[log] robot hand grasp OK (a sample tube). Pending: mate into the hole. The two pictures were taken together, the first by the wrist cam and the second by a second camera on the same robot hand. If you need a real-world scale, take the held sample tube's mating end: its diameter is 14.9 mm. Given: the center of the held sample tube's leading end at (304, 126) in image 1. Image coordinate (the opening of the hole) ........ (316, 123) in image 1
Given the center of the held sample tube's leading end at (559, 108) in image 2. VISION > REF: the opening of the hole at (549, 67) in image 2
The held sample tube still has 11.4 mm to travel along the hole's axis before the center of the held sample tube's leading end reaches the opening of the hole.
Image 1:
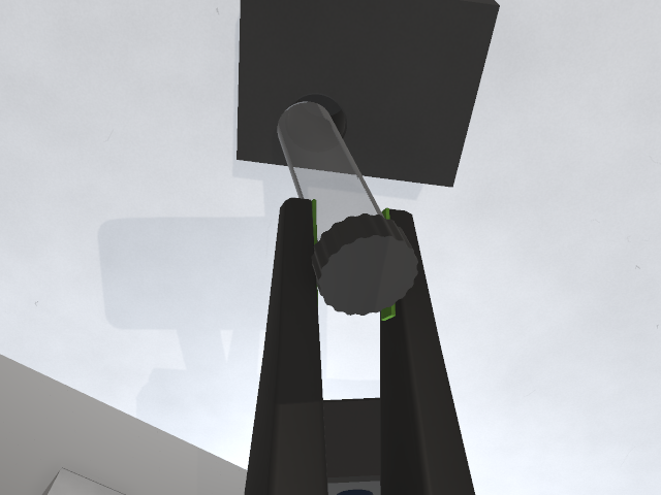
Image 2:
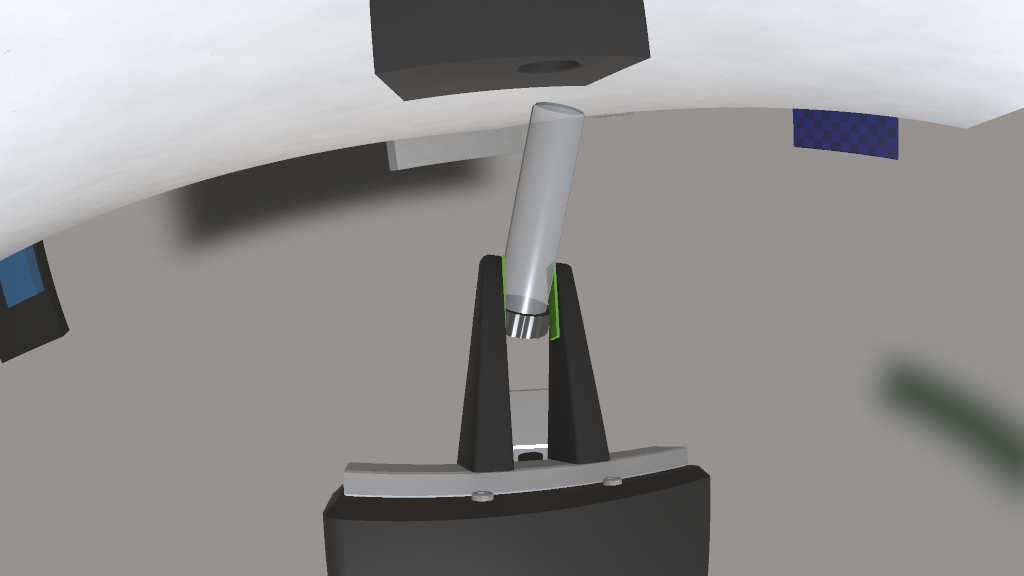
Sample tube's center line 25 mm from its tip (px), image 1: (323, 171)
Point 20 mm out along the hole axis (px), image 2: (555, 139)
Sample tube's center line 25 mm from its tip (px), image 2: (542, 195)
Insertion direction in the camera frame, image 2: [-0.09, -0.93, -0.35]
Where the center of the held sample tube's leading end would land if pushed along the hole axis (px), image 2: (555, 69)
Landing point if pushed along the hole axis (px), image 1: (308, 111)
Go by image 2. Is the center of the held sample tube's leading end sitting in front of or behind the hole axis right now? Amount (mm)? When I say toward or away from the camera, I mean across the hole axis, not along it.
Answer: 4 mm behind
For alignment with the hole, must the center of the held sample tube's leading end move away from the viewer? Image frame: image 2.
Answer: No
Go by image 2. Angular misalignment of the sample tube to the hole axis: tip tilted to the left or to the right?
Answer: Right
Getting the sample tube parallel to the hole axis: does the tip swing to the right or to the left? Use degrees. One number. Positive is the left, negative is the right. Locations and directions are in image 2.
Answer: 15.2
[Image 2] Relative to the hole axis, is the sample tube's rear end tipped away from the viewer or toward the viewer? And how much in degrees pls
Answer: 6.3° toward
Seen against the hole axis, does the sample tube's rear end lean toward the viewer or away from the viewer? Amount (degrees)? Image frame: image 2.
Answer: 6.3° toward
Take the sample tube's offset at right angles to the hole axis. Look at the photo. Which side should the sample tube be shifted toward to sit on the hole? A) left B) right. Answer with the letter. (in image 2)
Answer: A
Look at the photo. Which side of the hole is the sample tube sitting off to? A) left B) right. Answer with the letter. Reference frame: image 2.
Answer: B
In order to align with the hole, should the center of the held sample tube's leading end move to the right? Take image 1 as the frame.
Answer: Yes
